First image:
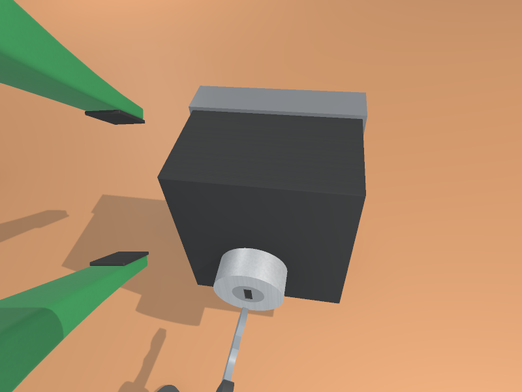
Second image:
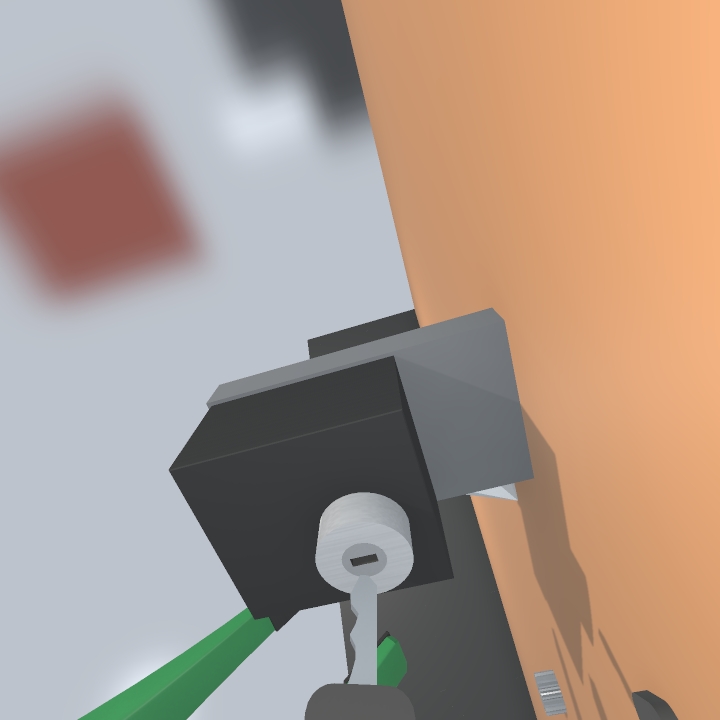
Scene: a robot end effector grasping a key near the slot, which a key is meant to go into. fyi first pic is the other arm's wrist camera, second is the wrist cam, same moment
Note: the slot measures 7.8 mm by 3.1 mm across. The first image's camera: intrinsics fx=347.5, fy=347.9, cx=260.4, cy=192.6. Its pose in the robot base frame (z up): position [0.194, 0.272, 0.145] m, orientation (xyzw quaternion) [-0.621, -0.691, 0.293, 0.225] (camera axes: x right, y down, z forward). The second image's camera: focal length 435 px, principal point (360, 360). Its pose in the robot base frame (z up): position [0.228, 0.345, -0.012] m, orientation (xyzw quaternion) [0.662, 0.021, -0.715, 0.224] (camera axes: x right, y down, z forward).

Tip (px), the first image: (245, 308)
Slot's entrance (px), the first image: (248, 294)
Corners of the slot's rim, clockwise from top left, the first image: (243, 289), (251, 290), (252, 299), (245, 298)
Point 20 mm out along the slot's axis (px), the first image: (237, 345)
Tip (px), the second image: (364, 578)
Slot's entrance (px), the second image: (364, 560)
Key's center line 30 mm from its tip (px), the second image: (360, 702)
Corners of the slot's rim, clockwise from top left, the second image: (349, 559), (375, 553), (378, 561), (352, 566)
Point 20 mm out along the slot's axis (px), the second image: (364, 626)
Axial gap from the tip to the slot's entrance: 6.1 mm
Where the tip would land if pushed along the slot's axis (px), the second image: (364, 560)
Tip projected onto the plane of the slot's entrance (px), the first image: (248, 294)
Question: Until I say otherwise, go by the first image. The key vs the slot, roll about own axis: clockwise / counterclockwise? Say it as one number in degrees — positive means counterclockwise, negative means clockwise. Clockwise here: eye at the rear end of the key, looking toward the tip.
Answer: -18
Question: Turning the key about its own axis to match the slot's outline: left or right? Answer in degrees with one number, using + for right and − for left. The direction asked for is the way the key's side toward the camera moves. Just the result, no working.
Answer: -18
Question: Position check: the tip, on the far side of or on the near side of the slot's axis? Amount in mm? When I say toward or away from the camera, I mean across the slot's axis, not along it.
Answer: 0.0 mm
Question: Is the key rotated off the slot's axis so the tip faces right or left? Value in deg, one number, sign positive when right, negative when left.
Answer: +3
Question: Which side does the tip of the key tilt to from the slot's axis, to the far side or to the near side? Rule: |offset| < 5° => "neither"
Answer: neither
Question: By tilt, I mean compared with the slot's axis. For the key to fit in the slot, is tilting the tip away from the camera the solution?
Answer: No
